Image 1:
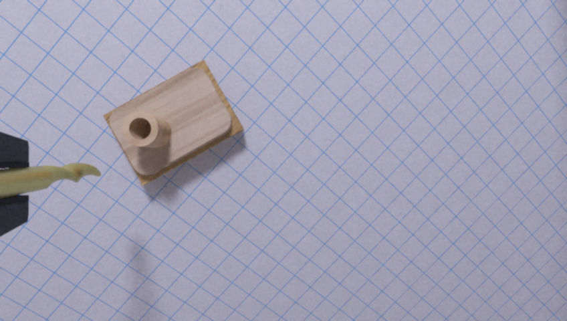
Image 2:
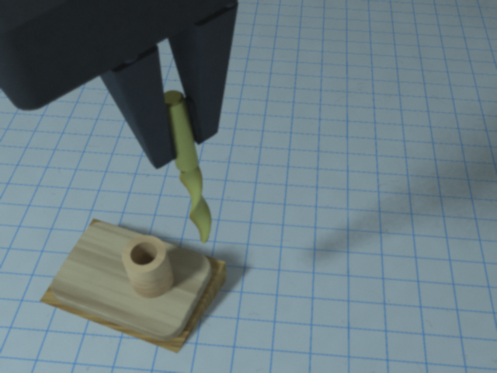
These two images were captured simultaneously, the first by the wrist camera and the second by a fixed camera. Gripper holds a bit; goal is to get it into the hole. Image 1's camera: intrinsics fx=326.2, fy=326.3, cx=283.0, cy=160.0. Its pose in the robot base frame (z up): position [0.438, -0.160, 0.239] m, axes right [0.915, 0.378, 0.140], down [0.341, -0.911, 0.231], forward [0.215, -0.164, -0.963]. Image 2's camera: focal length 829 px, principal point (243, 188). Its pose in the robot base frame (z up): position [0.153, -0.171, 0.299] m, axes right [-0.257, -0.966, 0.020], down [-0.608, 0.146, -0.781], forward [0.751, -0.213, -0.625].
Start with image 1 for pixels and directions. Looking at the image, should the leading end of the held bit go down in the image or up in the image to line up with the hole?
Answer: up

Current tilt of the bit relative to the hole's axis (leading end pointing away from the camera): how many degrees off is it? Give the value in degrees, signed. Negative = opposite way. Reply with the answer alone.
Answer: 6

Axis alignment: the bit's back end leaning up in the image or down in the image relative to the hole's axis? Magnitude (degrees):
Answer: down, 2°

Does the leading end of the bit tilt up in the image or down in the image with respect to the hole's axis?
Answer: up

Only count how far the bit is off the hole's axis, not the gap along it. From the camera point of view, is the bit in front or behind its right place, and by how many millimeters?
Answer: Behind, 15 mm

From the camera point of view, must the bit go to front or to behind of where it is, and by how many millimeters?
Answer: To front, 15 mm

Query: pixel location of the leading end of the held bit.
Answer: (93, 170)

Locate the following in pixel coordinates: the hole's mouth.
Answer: (140, 128)

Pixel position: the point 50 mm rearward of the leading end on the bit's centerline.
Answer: (19, 180)

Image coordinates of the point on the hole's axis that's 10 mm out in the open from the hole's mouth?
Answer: (131, 126)

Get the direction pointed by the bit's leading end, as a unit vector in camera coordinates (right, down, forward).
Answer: [-0.11, -0.04, 0.99]

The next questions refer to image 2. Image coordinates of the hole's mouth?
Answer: (143, 253)

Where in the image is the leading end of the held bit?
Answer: (204, 235)

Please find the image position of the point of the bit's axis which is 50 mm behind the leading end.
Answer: (182, 143)

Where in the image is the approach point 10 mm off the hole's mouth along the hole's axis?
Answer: (139, 239)

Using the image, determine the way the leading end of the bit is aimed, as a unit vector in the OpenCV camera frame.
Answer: [0.12, 0.68, 0.72]

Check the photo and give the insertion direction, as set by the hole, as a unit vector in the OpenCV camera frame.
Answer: [0.09, 0.61, 0.79]

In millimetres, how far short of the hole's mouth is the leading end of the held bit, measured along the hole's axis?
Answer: 12 mm

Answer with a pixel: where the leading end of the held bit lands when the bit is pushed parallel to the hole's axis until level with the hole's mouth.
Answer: (208, 252)

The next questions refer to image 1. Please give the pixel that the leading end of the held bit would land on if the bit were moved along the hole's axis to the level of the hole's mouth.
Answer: (107, 169)
